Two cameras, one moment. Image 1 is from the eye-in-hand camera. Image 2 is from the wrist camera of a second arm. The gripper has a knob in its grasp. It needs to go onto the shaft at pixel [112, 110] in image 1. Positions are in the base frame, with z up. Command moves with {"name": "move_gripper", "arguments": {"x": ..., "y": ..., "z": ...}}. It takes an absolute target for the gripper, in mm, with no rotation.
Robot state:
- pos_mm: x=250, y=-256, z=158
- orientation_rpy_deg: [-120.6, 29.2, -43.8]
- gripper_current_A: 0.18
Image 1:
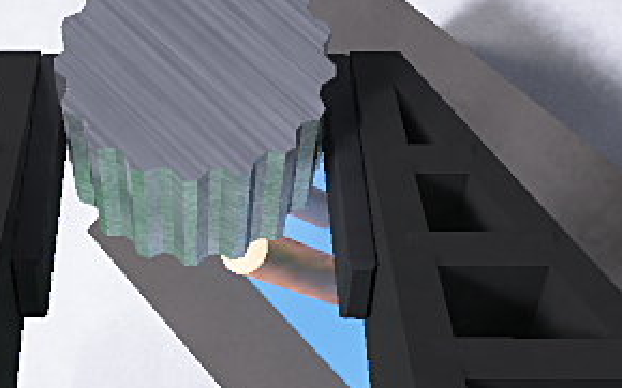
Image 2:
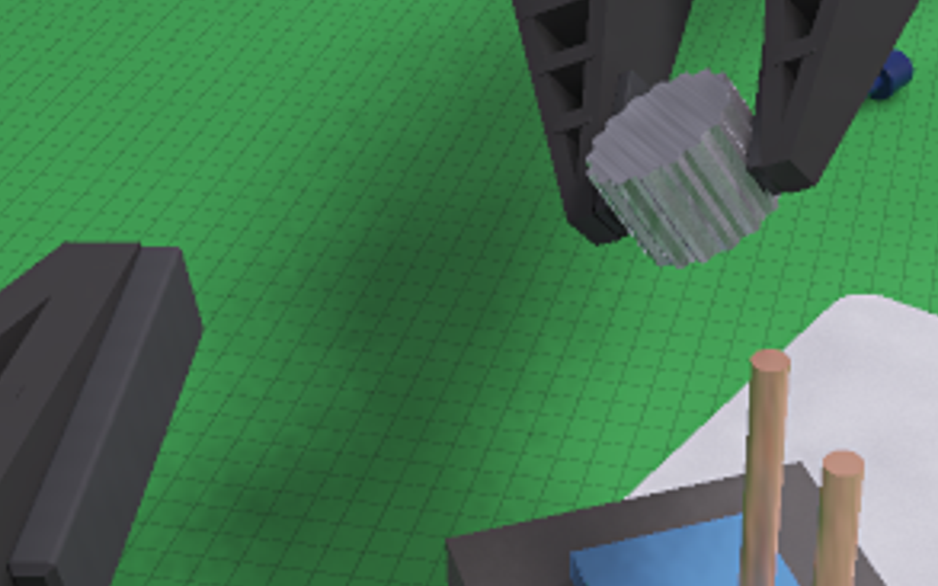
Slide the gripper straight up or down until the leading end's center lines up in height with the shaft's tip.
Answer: {"name": "move_gripper", "arguments": {"x": 250, "y": -256, "z": 132}}
